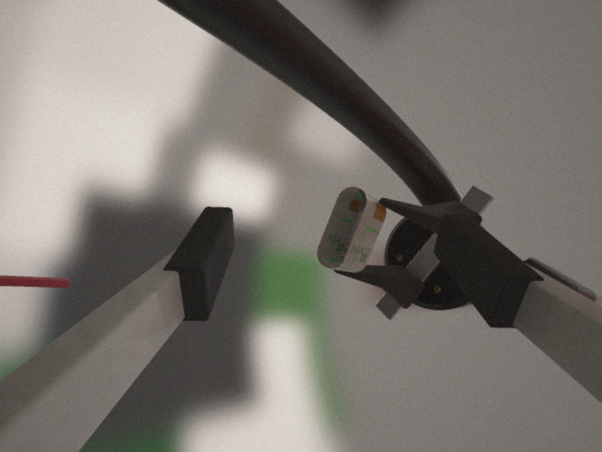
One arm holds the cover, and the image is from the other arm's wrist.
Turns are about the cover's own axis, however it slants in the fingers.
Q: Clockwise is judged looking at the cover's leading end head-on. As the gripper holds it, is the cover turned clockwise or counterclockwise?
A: Counterclockwise

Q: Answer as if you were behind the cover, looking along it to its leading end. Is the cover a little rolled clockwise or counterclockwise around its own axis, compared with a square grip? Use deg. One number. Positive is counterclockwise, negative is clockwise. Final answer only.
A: -17

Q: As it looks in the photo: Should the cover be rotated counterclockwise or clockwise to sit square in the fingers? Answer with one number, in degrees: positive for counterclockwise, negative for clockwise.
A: -17

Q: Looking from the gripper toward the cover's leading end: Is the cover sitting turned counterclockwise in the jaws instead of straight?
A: No
